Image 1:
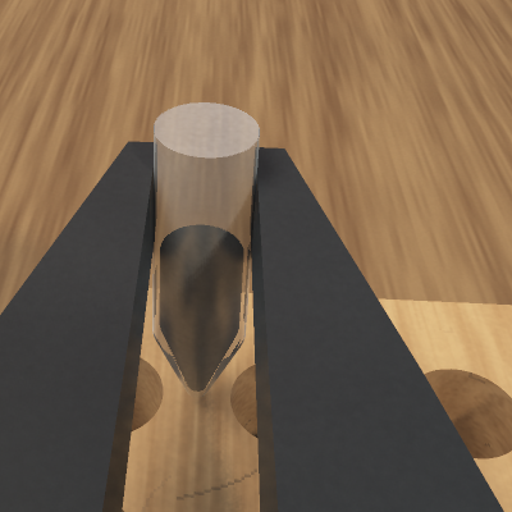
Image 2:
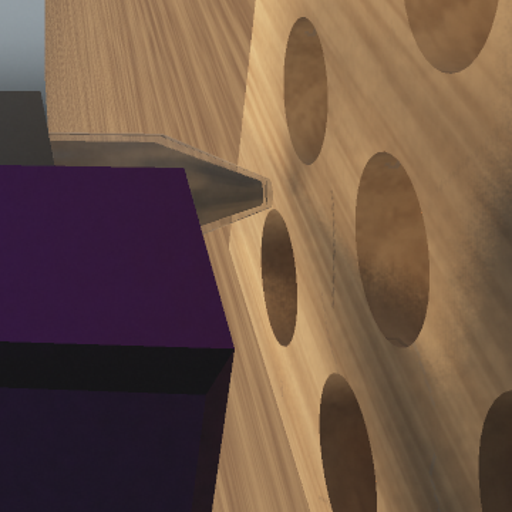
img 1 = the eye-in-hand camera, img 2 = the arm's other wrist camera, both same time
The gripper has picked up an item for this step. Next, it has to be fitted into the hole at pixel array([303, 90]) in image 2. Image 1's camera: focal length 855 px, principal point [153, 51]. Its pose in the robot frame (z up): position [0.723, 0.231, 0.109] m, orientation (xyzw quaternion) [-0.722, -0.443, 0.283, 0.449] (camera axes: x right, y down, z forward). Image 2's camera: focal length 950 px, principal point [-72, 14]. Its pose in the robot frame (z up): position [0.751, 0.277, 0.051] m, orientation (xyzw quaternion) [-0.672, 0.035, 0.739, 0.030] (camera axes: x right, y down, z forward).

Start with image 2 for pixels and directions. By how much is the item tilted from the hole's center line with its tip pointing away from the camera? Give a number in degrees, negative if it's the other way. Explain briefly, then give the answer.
If it were straight, the item would be seen about 76° from end-on
It's seen about 75° from end-on
Its back end leans 76 - 75 = 1° toward the camera, so its tip points away from the camera
=> 1
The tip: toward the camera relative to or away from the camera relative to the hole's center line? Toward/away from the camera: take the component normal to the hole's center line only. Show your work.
Image 2: tip at [268, 193], hole at [303, 90]
Image 1: tip at [196, 388], hole at [284, 401]
Let g be the gap along the axis, d the offset away from image 2's camera, and s the offset downward in image 2
s ≈ 9.3 mm
In image 2 it looks 3.4 mm out along the axis: 0.96 g + 0.28 d - 0.01 s = 3.4
In image 1 it looks -10.5 mm across the axis (right is positive): -0.65 d - 0.76 s = -10.5
Solving: g = 2.1 mm, d = 5.3 mm
=> Away
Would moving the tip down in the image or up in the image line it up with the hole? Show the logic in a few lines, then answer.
Tip at [268, 193], hole at [303, 90]
Gap along the axis ≈ 2.1 mm
Pushed straight in, it lands at [292, 193]
Its miss has a component of 102.9 px down in the image
Scale that way ≈ 11.05 px/mm
Offset = 102.9 / 11.05 = 9.3 mm
=> Up
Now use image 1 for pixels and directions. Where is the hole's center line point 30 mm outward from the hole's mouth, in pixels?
[300, 197]
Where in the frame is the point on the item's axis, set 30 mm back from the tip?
[204, 181]
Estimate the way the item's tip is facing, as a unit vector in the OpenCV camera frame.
[-0.01, 0.90, 0.44]
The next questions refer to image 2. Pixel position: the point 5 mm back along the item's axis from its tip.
[214, 192]
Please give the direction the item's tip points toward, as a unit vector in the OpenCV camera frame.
[1.00, 0.00, -0.09]
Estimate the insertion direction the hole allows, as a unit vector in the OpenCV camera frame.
[1.00, -0.01, -0.09]
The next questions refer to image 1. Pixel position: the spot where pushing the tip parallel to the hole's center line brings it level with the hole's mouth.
[196, 401]
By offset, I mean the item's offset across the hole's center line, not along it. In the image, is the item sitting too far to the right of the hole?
No
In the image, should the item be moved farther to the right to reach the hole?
Yes
